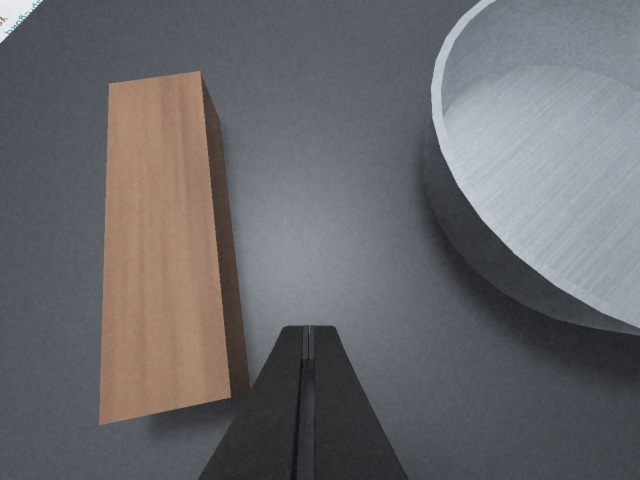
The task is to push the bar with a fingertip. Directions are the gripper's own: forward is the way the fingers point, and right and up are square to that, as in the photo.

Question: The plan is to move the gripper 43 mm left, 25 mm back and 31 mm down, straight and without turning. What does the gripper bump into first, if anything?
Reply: The bar
